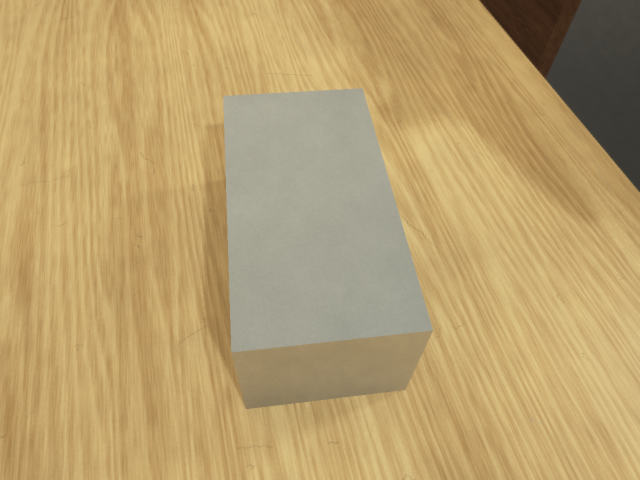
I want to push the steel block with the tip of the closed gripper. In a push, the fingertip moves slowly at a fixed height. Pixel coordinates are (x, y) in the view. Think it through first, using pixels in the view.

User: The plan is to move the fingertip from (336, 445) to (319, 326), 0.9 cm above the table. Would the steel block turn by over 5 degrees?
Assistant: Center of mass: (309, 234)
The line of the push goes through the center of mass.
That leaves almost no lever to turn it.
Answer: No
